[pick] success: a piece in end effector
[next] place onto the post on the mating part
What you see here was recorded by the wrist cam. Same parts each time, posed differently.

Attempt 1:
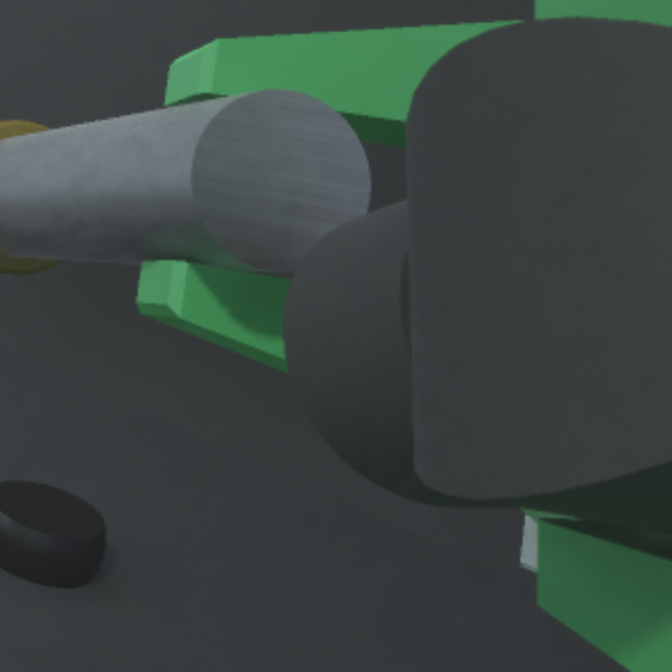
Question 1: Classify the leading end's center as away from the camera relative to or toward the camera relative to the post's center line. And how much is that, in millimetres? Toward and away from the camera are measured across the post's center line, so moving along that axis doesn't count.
Away, 4.4 mm

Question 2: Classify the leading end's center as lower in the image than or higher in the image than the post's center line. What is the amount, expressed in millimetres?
Lower, 13.5 mm
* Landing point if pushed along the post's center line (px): (332, 341)
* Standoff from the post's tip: 11.2 mm

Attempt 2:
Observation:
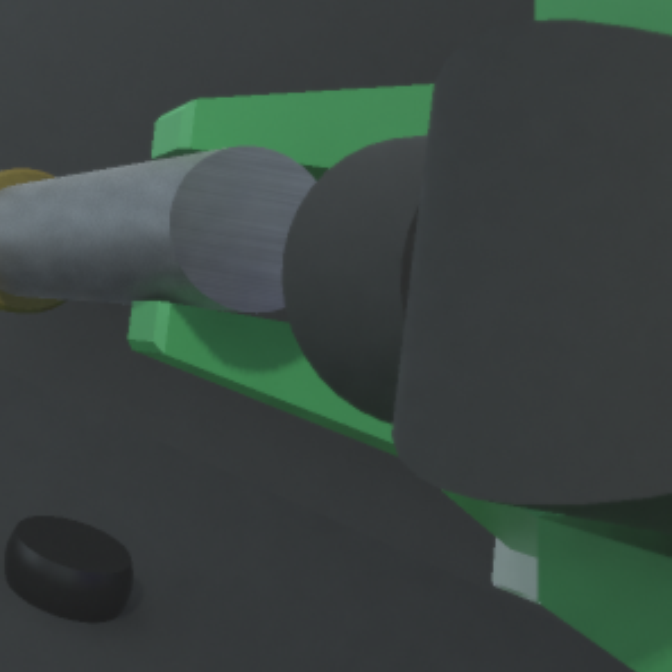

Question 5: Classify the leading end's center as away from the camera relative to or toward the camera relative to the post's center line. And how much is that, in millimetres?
Away, 0.7 mm

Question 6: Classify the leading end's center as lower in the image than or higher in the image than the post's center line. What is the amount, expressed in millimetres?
Lower, 4.7 mm
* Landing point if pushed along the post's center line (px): (262, 278)
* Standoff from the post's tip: 22.4 mm

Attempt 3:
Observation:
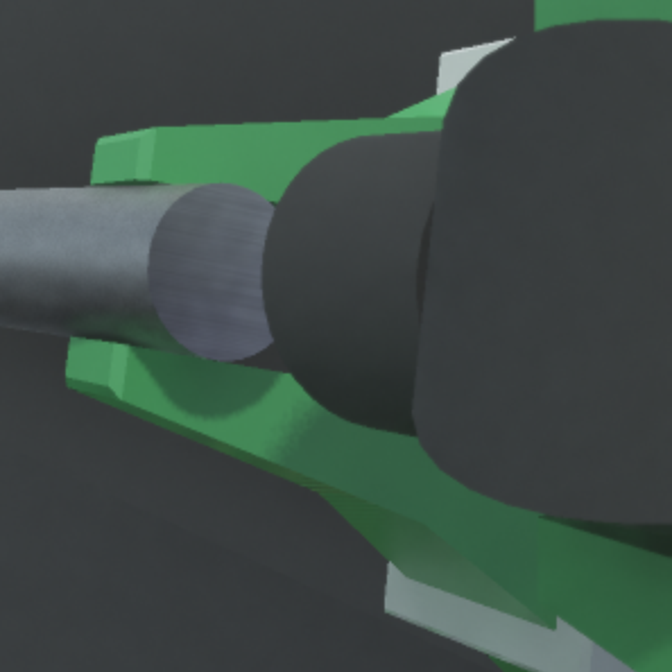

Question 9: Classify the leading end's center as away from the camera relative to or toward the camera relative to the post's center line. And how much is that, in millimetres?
Away, 0.4 mm

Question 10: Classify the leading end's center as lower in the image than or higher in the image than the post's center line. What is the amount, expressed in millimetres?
0.0 mm
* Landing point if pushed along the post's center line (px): (228, 271)
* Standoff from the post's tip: 16.5 mm

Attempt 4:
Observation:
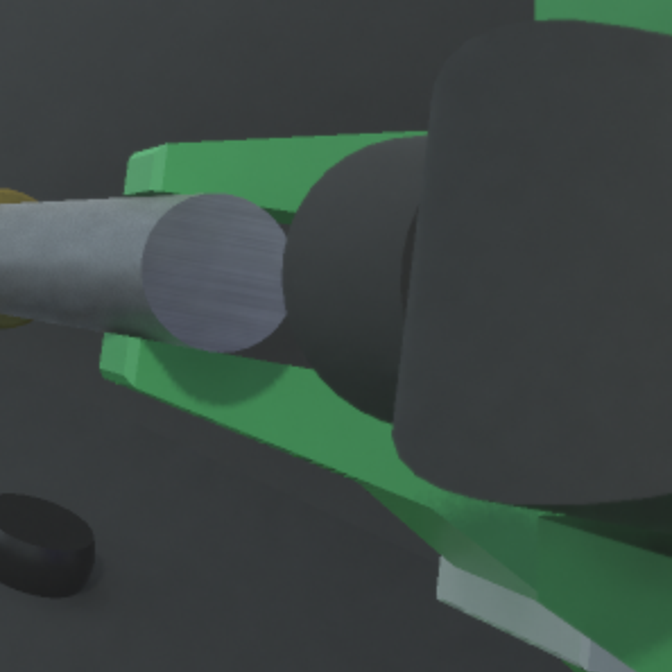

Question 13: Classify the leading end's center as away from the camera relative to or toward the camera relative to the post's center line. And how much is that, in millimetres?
Toward, 0.1 mm

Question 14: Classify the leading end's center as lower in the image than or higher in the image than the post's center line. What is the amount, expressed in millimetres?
Higher, 0.2 mm
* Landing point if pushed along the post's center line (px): (218, 269)
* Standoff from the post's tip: 29.2 mm

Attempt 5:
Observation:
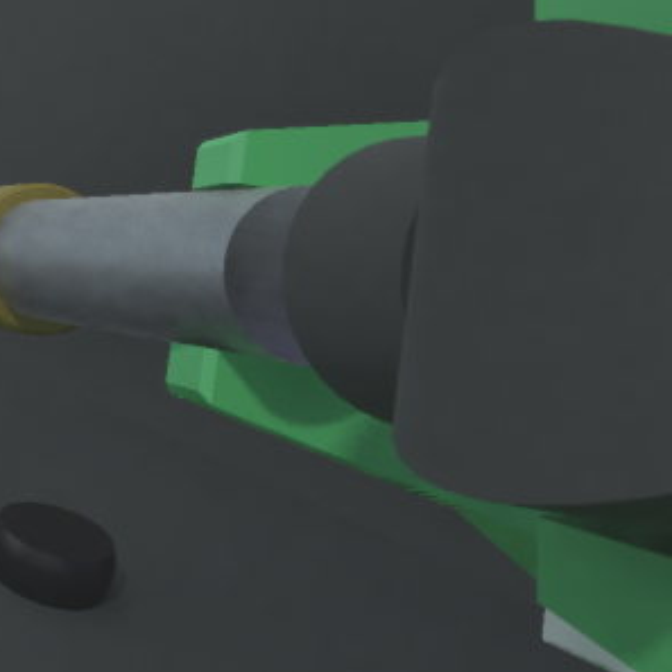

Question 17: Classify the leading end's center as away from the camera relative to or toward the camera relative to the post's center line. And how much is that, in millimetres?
0.0 mm

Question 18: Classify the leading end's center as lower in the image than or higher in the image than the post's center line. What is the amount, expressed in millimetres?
0.0 mm
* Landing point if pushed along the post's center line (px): (311, 275)
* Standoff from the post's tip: 13.9 mm

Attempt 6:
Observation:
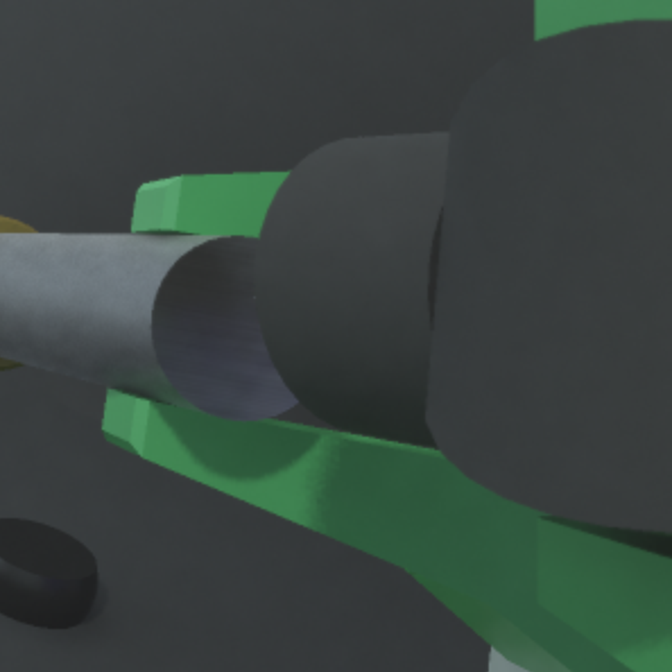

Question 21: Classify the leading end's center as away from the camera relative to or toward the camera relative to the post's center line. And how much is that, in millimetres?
Away, 2.2 mm

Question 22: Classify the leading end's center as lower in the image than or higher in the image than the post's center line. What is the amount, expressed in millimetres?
Higher, 4.5 mm
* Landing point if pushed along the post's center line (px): (269, 277)
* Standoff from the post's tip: 12.7 mm

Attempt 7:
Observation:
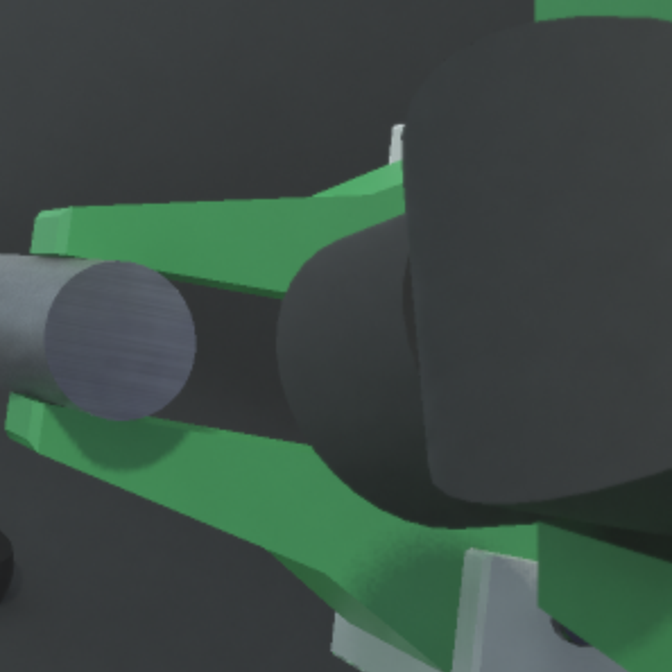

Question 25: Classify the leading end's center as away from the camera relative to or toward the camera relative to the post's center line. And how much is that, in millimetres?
Away, 6.7 mm

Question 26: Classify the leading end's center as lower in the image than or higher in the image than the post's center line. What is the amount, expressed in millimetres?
Higher, 1.2 mm
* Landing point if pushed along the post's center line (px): (184, 338)
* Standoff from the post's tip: 31.1 mm
